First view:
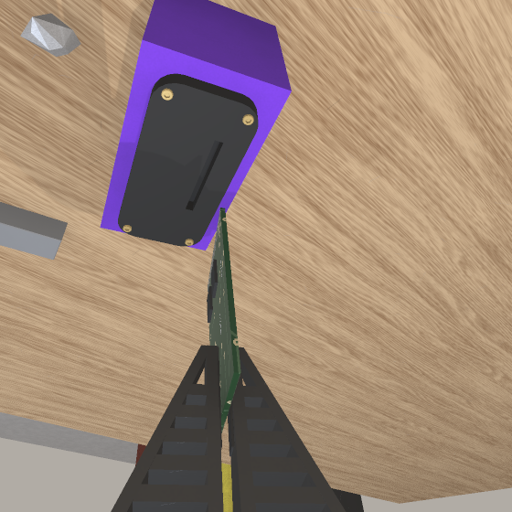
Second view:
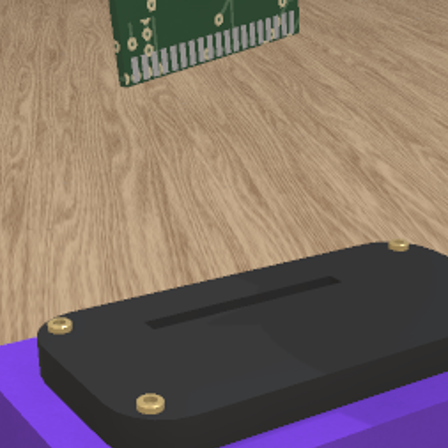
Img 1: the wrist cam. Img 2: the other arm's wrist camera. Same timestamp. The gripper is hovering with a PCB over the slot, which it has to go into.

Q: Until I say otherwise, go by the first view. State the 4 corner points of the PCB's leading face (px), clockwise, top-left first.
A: (220, 207), (225, 207), (211, 285), (207, 285)

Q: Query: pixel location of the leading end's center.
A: (215, 249)

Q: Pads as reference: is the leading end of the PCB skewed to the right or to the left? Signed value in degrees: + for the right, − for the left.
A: -2.2

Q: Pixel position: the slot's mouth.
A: (202, 178)

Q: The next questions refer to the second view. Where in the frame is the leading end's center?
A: (216, 58)

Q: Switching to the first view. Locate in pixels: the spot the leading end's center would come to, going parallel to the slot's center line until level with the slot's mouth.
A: (216, 172)

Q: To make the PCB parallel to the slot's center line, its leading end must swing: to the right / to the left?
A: Right

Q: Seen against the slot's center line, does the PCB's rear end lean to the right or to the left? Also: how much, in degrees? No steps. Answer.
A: Right, 2.7 degrees

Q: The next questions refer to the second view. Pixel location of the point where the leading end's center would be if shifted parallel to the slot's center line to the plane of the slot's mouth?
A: (212, 298)

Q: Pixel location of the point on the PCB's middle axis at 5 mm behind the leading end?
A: (213, 25)

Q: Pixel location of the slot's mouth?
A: (248, 301)

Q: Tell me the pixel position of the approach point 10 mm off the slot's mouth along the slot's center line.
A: (249, 249)

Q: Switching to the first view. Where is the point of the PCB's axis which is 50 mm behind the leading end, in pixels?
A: (223, 386)

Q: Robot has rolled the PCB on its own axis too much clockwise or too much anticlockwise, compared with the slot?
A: anticlockwise

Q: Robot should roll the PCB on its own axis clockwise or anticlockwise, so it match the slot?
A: clockwise

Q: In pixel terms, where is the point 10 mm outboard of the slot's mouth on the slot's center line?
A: (202, 194)

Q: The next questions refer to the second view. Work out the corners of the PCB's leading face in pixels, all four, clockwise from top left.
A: (120, 86), (292, 32), (299, 33), (127, 88)

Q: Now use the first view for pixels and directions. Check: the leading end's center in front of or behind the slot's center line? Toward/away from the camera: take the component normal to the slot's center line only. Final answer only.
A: In front

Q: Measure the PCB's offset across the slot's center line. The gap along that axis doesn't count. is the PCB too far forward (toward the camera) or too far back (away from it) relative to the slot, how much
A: too far forward, 3.6 mm

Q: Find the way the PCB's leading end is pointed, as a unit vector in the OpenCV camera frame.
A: [-0.06, -0.65, 0.76]

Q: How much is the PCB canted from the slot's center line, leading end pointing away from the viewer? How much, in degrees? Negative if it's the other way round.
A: 5.4

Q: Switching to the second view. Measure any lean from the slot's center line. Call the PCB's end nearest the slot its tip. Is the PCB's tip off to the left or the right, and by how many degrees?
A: The right, 5.5°
